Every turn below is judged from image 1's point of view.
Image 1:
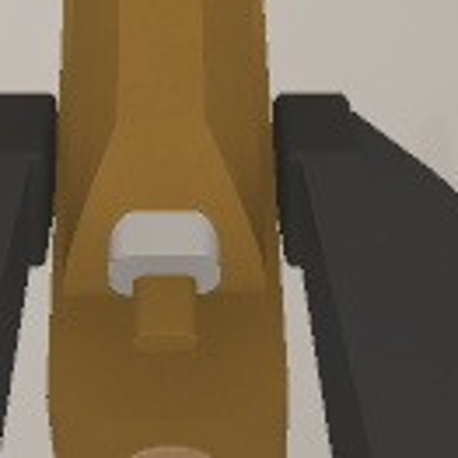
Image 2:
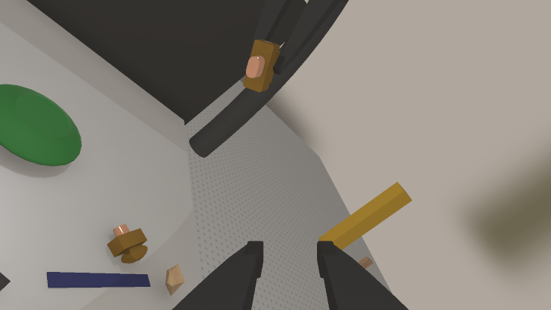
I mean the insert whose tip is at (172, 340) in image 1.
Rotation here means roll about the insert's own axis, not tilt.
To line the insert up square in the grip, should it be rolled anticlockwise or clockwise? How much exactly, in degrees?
clockwise, 1 degree
